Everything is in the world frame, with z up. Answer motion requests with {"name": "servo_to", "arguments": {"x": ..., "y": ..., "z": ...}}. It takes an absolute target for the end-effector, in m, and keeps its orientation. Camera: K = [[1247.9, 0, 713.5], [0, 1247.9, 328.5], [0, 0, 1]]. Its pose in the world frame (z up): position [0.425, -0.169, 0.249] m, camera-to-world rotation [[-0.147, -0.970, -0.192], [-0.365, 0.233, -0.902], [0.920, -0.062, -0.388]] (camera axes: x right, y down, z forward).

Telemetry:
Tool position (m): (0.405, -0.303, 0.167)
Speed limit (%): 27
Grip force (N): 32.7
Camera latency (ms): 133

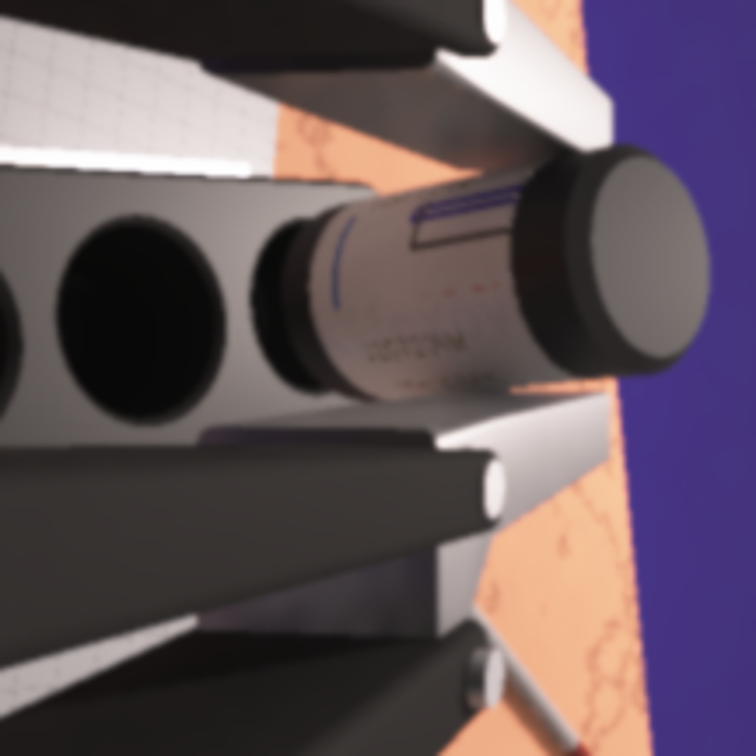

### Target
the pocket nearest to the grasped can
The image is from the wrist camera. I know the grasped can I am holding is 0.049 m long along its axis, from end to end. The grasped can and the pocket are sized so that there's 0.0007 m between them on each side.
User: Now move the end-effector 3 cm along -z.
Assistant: {"name": "servo_to", "arguments": {"x": 0.405, "y": -0.303, "z": 0.137}}
